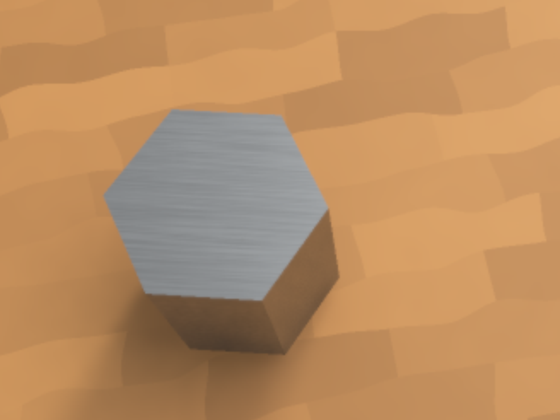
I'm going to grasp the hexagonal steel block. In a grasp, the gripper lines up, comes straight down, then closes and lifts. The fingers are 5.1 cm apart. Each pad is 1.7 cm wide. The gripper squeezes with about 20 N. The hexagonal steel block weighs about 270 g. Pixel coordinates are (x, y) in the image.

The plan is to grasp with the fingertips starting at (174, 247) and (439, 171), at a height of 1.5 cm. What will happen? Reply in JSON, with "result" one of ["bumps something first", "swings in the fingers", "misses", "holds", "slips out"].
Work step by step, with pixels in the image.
Way in: a finger hits the hexagonal steel block at (134, 159).
Answer: {"result": "bumps something first"}
